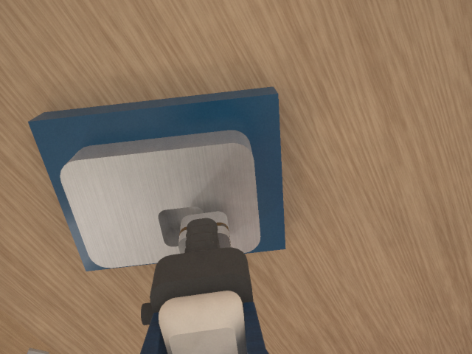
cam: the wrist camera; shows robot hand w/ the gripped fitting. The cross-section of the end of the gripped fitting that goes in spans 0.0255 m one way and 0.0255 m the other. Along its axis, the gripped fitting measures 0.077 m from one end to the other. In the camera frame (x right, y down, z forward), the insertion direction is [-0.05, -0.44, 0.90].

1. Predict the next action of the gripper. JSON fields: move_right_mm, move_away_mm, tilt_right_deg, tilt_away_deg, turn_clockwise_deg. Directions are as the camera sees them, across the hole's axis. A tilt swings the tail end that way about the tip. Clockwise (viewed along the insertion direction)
{"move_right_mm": -13.1, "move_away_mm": 2.8, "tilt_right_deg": -2, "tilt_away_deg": 0, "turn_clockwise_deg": 0}
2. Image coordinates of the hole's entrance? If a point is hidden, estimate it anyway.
[183, 227]
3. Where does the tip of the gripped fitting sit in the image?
[206, 231]
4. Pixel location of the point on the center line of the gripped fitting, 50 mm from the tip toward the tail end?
[206, 299]
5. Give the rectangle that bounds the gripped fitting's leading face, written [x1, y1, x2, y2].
[181, 210, 230, 251]
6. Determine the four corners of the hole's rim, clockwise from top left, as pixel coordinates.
[156, 210], [202, 205], [208, 242], [165, 247]
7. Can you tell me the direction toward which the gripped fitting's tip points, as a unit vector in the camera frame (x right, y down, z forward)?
[-0.08, -0.44, 0.90]
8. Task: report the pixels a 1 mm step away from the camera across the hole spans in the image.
1.4
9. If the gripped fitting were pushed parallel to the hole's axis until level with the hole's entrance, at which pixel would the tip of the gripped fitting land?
[206, 225]
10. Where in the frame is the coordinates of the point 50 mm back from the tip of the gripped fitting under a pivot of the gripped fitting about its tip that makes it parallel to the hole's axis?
[202, 299]
